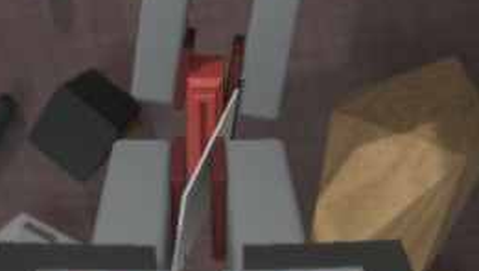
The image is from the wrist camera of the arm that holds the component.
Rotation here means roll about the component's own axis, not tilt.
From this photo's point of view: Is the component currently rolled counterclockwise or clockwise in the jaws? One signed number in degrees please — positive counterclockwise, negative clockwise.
-8
